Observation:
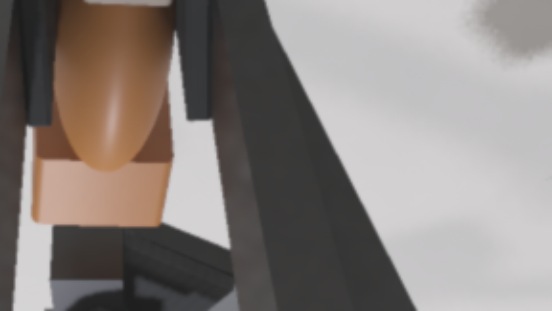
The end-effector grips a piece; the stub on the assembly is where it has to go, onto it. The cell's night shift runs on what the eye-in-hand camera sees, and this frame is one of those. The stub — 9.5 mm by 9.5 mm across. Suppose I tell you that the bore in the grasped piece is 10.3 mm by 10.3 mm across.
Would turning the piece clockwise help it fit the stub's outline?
Yes.
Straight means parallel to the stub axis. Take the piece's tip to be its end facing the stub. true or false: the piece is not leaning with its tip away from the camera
true
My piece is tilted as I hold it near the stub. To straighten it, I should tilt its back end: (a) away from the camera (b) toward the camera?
b
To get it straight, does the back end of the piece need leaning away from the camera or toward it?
Toward the camera
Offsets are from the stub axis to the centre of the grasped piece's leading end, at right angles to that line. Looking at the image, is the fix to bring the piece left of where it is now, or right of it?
The fix is to bring it left.
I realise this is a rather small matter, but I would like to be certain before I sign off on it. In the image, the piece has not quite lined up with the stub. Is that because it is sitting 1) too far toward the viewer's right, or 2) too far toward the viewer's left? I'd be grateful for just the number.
1
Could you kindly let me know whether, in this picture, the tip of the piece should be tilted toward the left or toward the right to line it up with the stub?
The tip should be tilted toward the right.
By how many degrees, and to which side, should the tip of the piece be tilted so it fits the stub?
7° to the right
